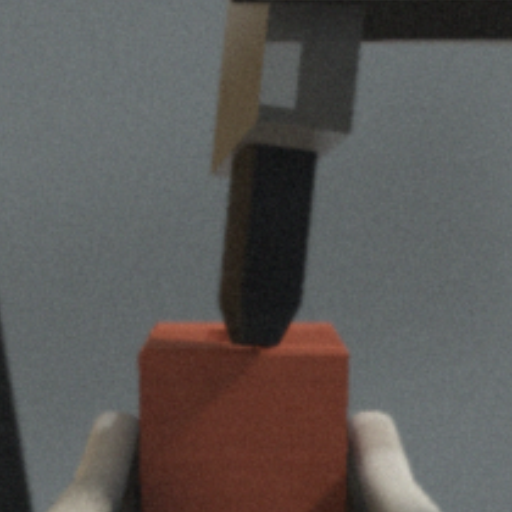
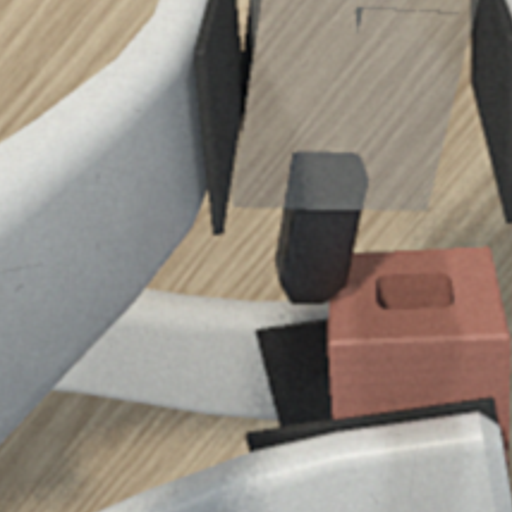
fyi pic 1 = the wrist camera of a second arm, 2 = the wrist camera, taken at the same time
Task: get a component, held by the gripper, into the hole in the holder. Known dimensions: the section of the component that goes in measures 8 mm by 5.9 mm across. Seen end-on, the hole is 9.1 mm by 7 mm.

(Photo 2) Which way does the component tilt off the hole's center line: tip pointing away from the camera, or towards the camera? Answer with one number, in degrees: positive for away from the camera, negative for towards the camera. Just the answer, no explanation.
+6
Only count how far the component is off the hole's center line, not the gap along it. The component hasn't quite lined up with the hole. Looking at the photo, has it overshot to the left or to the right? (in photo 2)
It has overshot to the left.
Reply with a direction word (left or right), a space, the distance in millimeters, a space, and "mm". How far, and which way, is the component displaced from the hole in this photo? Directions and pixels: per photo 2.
left 12.6 mm
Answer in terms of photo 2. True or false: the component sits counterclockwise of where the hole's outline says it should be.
True.
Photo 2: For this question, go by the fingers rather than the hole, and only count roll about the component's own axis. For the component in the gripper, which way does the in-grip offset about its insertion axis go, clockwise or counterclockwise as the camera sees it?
counterclockwise
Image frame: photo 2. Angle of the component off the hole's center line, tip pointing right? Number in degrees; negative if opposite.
-12
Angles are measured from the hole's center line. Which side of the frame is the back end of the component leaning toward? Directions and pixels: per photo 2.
Right
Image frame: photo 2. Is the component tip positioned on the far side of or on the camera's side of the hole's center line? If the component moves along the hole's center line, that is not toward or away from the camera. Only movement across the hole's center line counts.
camera's side
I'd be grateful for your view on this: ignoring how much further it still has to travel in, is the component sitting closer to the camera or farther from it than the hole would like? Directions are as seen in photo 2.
closer
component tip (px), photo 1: (254, 345)
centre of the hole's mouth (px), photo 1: (243, 334)
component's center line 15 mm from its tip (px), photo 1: (273, 161)
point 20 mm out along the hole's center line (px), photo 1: (244, 108)
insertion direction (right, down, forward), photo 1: [0.00, 0.96, 0.27]
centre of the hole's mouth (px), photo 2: (414, 290)
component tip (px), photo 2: (306, 294)
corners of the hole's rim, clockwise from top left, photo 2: (374, 275), (450, 272), (456, 307), (376, 310)
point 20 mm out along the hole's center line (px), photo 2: (410, 141)
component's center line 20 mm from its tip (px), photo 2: (332, 155)
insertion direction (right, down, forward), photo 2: [0.05, 0.92, 0.39]
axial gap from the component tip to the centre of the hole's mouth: 0.7 mm
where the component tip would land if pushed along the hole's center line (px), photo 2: (306, 299)
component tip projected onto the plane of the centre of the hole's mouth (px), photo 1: (254, 354)
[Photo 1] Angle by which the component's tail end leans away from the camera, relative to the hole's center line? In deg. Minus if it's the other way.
+12
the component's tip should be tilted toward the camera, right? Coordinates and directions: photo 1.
no
